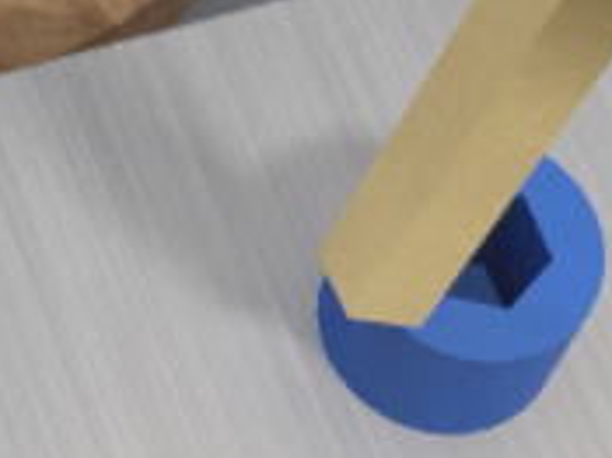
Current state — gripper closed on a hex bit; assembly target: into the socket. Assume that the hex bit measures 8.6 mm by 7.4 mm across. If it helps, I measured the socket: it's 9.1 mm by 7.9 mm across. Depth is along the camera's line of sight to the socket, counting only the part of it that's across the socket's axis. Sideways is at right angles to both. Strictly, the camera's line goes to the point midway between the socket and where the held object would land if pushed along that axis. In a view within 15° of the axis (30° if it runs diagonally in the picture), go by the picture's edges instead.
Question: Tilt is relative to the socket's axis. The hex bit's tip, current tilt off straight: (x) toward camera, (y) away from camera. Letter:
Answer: y
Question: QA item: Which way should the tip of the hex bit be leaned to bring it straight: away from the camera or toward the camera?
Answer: The tip should be leaned 2.2° toward the camera.
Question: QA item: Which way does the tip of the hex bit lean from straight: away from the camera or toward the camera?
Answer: The tip leans 2.2° away from the camera.
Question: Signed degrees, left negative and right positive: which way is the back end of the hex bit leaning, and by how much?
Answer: +3.3°
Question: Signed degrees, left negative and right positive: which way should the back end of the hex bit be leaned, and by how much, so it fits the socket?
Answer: -3.3°
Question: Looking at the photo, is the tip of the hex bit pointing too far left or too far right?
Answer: It's pointing too far left.
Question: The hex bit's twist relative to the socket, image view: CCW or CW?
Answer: CCW
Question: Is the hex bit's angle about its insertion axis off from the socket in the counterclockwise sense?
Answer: Yes.
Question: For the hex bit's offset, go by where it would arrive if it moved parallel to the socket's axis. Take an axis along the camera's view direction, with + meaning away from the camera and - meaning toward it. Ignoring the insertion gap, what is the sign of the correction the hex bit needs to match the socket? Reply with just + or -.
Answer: +
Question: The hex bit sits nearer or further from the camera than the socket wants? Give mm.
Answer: Nearer, 4.6 mm.
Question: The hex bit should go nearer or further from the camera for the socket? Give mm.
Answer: Further, 4.6 mm.
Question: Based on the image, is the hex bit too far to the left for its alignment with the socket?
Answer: Yes
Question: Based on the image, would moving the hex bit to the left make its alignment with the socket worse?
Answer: Yes
